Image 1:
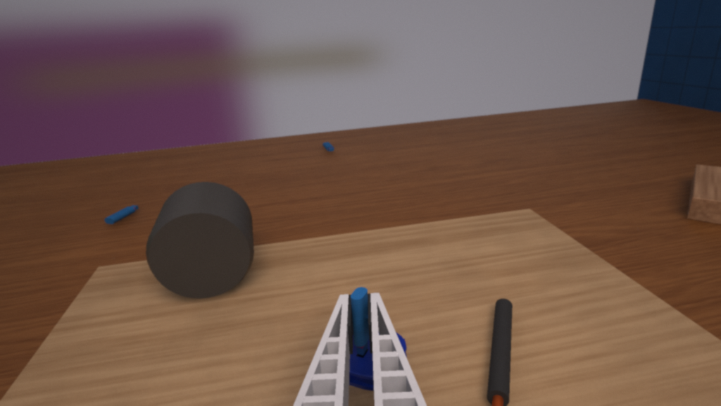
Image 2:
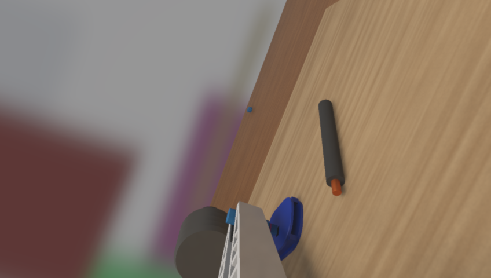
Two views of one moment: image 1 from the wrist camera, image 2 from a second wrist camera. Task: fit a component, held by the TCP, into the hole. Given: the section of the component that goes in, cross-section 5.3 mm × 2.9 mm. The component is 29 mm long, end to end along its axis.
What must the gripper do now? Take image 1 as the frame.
It's lined up and straight, so guide it straight in.
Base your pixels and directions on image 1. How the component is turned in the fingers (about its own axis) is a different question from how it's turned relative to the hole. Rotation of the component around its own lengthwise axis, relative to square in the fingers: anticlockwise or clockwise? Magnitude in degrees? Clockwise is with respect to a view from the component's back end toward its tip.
Hard to tell from this view: probably between 42° clockwise and 14° clockwise. I'd look again from closer, or from another side.
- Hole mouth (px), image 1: (362, 352)
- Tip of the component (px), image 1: (362, 350)
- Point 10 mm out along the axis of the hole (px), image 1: (361, 333)
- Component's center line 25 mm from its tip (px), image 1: (359, 302)
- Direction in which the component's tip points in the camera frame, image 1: [0.05, 0.92, 0.38]
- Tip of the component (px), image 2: (276, 230)
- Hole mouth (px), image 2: (277, 231)
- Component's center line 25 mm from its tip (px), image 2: (235, 217)
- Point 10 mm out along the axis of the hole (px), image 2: (261, 226)
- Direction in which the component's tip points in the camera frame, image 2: [0.93, 0.34, 0.14]
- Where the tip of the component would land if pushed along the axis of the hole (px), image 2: (277, 231)
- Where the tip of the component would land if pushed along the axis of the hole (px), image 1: (362, 352)
